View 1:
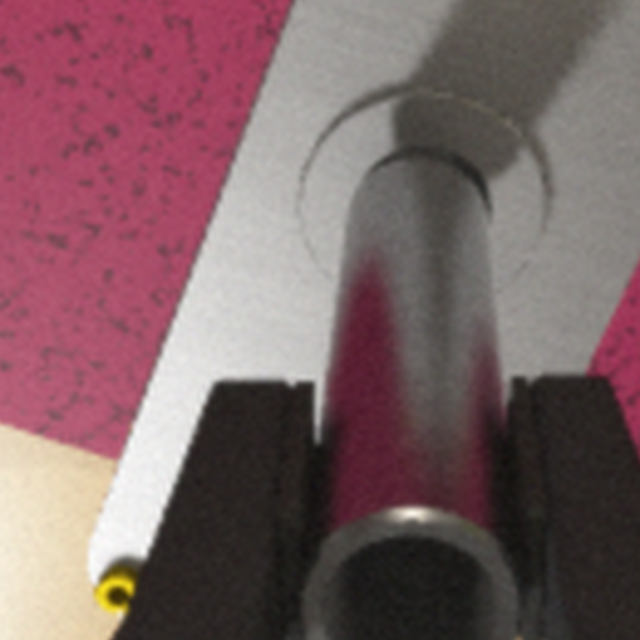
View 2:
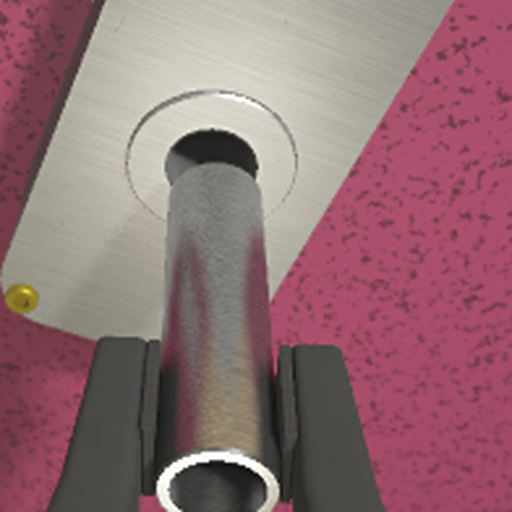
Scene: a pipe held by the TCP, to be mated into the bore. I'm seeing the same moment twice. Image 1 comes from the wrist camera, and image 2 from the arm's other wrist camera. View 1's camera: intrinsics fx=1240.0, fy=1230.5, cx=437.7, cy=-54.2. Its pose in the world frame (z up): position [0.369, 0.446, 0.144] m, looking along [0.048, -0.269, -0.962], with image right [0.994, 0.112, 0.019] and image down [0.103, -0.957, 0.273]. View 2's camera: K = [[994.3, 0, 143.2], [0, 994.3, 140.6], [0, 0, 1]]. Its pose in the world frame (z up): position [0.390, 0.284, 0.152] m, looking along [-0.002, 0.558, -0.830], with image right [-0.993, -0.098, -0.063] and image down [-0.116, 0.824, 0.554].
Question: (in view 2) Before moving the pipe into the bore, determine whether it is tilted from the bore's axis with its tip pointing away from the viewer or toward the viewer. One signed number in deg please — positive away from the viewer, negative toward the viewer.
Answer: -1.3
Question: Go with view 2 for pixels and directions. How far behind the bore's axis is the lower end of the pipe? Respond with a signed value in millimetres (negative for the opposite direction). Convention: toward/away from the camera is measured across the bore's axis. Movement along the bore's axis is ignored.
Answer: 1.8
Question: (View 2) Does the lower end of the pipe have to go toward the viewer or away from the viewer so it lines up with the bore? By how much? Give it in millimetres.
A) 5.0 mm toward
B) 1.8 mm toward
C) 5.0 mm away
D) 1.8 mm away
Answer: B
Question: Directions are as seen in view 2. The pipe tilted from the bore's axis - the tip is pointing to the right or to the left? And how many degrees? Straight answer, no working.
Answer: Left, 0.5°
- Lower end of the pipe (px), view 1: [416, 222]
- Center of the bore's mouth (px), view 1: [423, 208]
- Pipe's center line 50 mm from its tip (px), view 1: [411, 556]
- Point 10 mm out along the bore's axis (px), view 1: [423, 252]
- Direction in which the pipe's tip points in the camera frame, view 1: [-0.01, -0.25, 0.97]
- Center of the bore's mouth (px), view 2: [211, 167]
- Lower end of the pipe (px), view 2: [215, 200]
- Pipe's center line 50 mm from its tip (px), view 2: [217, 457]
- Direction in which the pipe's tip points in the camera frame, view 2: [0.05, -0.57, 0.82]
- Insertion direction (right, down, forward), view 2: [0.06, -0.55, 0.83]
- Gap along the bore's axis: 6.7 mm
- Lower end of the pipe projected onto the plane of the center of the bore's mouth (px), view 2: [215, 176]
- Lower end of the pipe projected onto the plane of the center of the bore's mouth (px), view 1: [416, 193]
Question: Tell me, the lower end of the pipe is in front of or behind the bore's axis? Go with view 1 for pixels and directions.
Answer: In front
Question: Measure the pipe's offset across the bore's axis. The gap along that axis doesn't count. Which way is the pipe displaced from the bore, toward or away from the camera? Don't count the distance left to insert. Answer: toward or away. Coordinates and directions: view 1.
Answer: toward
